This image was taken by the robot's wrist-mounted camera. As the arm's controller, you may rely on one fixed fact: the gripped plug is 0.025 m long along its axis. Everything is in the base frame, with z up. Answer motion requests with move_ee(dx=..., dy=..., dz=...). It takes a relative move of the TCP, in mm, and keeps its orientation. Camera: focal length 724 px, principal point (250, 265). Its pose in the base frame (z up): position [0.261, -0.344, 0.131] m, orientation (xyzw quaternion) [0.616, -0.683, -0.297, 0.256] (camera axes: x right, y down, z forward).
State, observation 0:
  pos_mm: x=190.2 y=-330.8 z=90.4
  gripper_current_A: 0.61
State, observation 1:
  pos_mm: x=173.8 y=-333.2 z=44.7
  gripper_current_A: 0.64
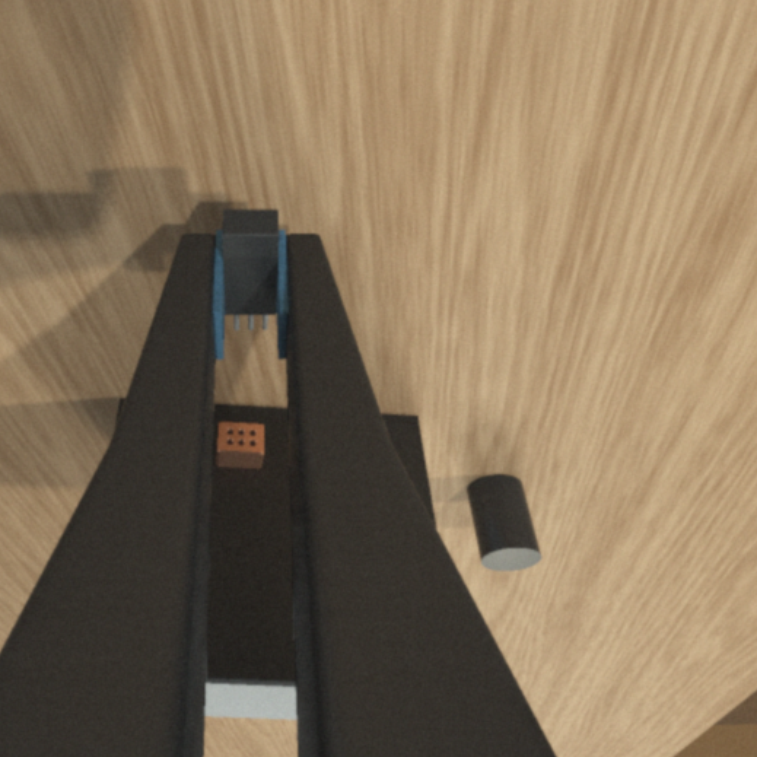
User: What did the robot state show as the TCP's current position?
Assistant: x=173.8 y=-333.2 z=44.7
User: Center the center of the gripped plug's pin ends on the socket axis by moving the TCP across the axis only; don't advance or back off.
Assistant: move_ee(dx=-0.3, dy=-1.3, dz=-1.6)
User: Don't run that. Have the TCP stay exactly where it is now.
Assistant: move_ee(dx=0.0, dy=0.0, dz=0.0)
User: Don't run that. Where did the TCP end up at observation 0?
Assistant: x=190.2 y=-330.8 z=90.4
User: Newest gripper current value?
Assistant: 0.64 A
